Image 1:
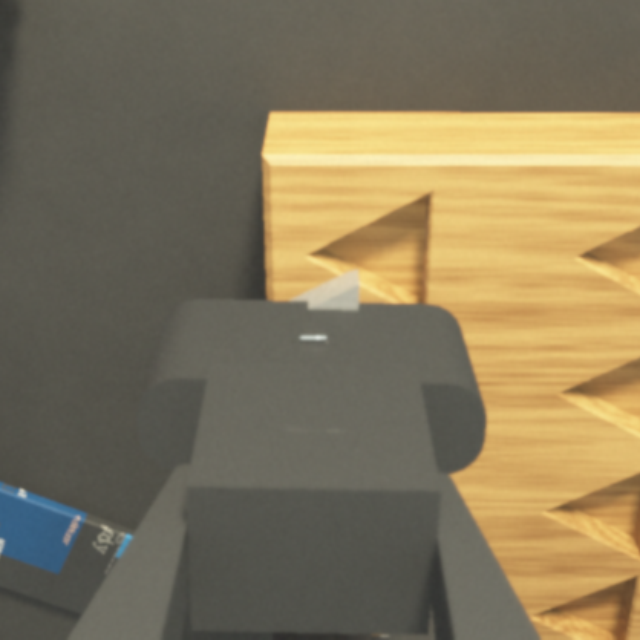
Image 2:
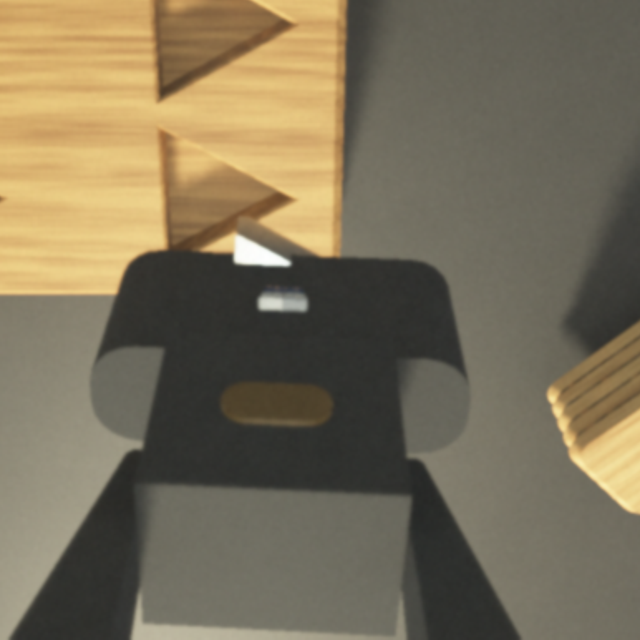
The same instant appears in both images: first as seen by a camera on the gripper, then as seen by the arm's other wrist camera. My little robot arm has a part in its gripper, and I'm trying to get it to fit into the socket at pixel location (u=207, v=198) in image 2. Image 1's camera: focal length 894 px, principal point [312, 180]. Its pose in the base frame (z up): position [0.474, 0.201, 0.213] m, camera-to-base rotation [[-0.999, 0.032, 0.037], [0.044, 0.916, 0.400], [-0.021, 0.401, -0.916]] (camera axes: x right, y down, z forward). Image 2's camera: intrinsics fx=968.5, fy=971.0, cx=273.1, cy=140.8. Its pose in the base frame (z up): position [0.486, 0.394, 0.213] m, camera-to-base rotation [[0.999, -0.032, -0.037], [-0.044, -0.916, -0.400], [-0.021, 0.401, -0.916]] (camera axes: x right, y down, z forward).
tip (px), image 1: [312, 323]
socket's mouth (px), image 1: [387, 256]
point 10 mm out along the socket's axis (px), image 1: [390, 278]
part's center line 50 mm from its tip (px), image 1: [312, 491]
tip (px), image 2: [285, 273]
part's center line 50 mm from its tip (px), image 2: [274, 477]
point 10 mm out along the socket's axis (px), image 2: [203, 221]
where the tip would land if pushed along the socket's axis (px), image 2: [287, 201]
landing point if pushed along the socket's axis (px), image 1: [314, 254]

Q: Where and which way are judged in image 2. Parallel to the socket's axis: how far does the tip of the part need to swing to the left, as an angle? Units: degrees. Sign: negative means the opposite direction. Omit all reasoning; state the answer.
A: 1

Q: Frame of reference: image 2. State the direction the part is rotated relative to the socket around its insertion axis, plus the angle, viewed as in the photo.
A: clockwise, 2°

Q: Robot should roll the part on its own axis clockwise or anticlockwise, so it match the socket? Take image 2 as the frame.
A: anticlockwise

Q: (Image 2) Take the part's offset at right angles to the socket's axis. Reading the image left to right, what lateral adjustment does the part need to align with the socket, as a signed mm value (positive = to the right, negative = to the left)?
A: -16.9 mm

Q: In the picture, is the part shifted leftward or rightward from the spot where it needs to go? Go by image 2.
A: It's shifted rightward.

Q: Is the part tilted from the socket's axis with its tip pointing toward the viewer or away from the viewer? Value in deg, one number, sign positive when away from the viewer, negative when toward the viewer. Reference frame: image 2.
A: -3

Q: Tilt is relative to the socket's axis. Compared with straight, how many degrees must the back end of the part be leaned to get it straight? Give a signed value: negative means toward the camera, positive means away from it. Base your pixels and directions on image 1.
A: +3°

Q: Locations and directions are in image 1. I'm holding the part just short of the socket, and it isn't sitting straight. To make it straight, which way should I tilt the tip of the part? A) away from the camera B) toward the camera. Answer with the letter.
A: B
